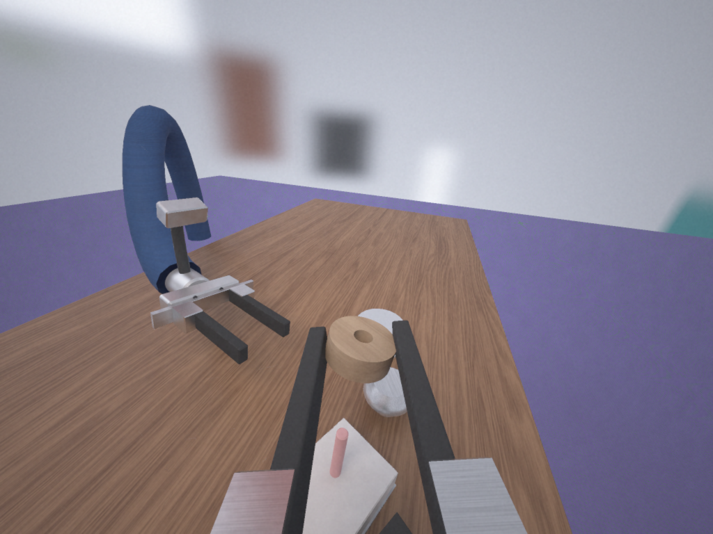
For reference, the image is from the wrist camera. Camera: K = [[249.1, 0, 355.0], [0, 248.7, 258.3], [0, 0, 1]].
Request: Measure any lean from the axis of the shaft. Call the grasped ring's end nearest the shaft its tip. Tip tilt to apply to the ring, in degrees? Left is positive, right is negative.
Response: -4.7°
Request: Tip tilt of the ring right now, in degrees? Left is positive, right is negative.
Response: +4.7°
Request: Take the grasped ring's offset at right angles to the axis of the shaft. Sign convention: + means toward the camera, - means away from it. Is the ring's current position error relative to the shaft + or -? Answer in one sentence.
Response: The error is +.
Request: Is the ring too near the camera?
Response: Yes
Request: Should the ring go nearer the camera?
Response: No
